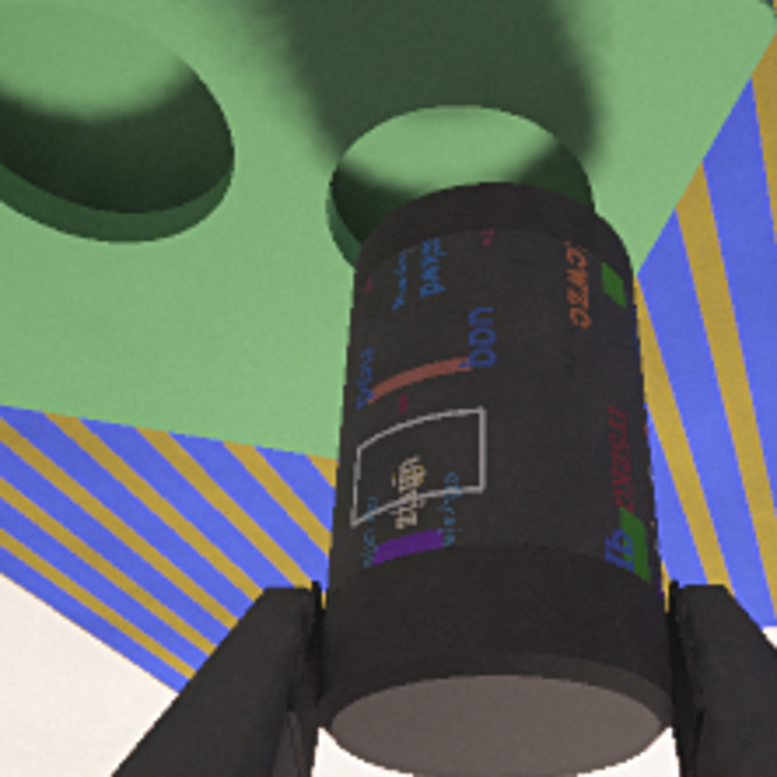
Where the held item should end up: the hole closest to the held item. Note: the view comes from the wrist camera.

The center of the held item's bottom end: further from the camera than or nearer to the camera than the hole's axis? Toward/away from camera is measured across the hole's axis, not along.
Nearer
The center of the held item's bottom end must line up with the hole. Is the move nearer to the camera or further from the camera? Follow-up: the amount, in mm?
Further, 3 mm
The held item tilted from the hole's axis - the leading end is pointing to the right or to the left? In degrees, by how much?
0°
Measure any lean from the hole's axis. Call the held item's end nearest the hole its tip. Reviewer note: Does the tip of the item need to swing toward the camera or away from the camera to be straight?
The tip needs to swing 2° away from the camera.
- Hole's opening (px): (460, 218)
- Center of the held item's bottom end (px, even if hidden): (493, 278)
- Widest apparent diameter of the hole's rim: 269 px
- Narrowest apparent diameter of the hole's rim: 203 px
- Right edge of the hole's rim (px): (594, 219)
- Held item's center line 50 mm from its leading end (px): (494, 544)
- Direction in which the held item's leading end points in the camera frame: [0.00, -0.85, 0.53]
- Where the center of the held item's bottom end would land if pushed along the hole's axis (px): (492, 205)
